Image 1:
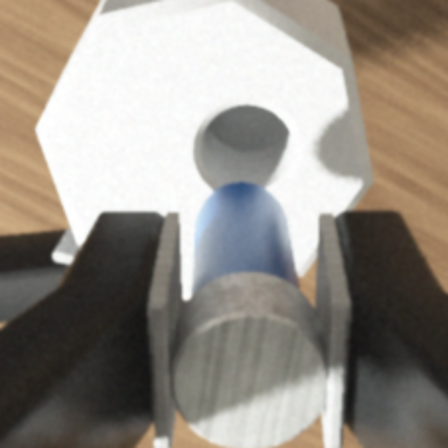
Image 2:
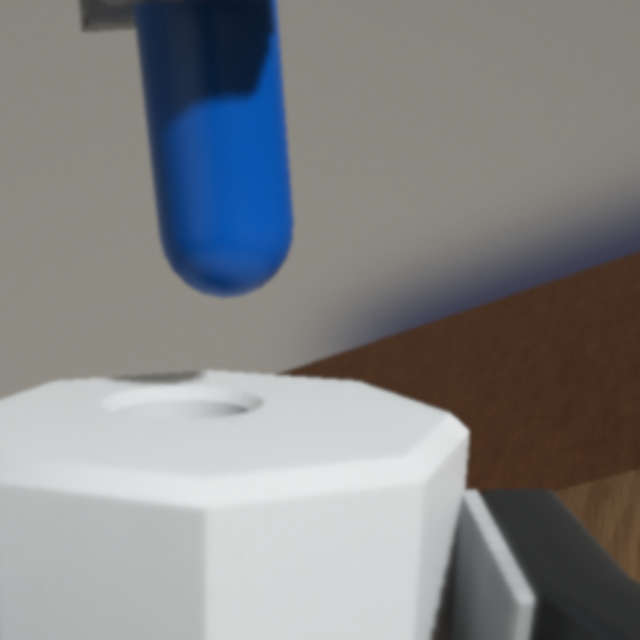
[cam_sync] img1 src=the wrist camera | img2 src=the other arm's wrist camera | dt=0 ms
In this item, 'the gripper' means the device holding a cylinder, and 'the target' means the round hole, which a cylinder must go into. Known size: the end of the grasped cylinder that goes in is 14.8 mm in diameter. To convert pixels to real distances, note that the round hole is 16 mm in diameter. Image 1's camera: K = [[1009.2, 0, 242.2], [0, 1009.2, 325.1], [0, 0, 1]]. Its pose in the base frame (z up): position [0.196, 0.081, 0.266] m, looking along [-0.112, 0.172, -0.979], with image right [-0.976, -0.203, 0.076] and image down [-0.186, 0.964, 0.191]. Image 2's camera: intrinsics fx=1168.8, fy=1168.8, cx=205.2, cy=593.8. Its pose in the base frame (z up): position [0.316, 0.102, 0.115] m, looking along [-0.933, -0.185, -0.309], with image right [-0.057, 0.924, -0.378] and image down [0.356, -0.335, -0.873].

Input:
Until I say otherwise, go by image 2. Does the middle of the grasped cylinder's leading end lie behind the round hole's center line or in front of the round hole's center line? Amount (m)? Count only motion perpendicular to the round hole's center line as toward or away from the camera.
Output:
0.000 m
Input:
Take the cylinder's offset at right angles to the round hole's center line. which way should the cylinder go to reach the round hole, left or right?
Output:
left
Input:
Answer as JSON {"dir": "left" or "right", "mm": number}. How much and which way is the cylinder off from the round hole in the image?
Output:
{"dir": "right", "mm": 6}
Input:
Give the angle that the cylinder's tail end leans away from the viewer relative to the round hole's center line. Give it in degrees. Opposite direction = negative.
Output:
1
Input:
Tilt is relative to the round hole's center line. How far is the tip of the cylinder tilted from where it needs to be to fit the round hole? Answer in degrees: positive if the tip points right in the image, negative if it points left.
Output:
+6°
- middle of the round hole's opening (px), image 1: (247, 152)
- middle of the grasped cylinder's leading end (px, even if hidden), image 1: (240, 213)
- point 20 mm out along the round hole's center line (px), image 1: (246, 204)
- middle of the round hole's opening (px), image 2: (183, 401)
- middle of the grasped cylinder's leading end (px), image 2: (232, 295)
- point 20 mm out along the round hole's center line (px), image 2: (181, 220)
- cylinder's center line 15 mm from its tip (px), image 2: (219, 153)
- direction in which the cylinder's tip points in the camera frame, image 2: [0.10, 0.93, 0.34]
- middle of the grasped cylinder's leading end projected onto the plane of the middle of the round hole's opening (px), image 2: (231, 402)
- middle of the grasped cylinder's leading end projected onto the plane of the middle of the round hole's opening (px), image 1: (241, 182)
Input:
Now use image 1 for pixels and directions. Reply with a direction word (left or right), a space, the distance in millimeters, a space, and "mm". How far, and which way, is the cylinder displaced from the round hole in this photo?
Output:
left 1 mm
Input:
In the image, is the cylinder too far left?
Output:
Yes
